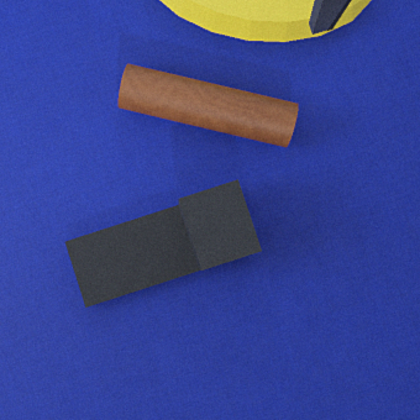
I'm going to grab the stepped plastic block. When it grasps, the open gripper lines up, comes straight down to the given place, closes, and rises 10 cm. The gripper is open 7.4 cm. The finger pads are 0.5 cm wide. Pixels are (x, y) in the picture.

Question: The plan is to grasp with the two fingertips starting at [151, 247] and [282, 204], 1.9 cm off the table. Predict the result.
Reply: It's held firmly, and lifts cleanly.
